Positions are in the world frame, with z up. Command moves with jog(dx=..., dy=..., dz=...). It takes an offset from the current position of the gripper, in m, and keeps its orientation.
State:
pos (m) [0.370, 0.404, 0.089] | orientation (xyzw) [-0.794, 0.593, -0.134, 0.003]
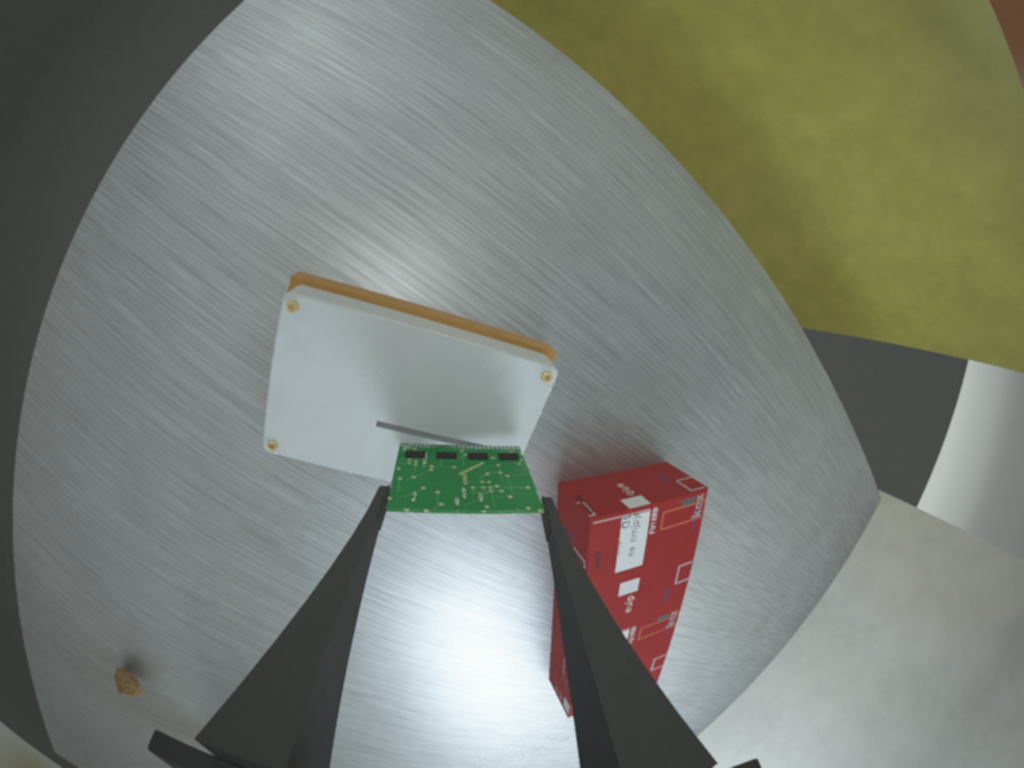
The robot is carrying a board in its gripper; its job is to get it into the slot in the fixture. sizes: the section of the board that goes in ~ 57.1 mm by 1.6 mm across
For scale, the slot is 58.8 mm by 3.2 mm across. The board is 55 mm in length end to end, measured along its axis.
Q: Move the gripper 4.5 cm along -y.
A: jog(dx=0.000, dy=-0.045, dz=0.000)
